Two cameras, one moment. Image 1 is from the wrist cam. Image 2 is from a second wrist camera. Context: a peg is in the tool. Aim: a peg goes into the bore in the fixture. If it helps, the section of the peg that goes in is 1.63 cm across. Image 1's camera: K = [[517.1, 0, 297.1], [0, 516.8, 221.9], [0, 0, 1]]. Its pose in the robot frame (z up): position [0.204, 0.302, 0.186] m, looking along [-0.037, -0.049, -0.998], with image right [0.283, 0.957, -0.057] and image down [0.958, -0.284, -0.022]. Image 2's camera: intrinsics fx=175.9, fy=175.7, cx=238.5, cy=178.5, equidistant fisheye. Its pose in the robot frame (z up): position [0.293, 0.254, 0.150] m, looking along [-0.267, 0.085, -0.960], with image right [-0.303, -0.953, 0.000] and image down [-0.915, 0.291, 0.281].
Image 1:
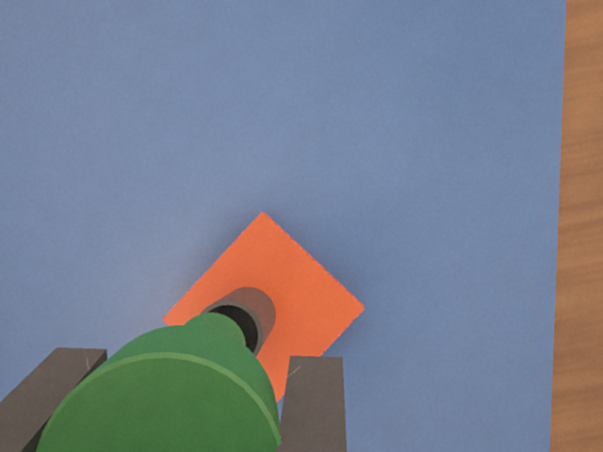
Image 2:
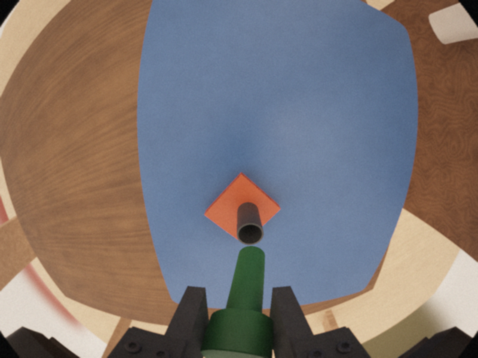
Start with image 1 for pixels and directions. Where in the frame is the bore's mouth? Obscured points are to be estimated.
(227, 335)

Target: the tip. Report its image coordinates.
(210, 346)

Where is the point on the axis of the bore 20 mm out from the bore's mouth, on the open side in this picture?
(211, 352)

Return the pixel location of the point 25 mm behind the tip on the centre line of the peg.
(199, 375)

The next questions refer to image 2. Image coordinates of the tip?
(252, 254)

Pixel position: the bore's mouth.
(250, 234)

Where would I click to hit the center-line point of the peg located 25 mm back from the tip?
(247, 285)

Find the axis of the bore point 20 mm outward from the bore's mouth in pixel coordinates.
(251, 252)

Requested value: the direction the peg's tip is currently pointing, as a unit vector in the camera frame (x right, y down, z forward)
[0.14, -0.29, 0.95]

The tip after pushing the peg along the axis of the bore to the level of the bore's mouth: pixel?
(250, 236)

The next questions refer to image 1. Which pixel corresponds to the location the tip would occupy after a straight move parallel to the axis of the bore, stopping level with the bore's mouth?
(227, 330)

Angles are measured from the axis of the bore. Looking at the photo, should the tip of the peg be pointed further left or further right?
It should be pointed further right.

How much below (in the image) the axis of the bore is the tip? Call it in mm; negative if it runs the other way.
-1

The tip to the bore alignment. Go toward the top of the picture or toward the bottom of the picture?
Down
